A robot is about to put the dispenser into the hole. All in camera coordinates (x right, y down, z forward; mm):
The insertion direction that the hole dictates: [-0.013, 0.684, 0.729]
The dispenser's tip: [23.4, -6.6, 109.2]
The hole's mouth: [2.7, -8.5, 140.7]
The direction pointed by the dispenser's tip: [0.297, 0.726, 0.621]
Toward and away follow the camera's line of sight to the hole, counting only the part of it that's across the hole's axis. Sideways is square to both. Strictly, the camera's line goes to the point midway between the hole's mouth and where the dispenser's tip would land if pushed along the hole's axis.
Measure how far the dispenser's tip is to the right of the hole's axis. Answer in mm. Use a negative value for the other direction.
24

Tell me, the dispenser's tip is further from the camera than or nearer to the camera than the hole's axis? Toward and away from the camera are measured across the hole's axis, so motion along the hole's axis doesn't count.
nearer

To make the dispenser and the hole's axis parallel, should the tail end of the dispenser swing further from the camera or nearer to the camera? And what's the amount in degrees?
nearer, 3.4 degrees

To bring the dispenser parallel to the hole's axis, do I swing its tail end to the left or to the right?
right
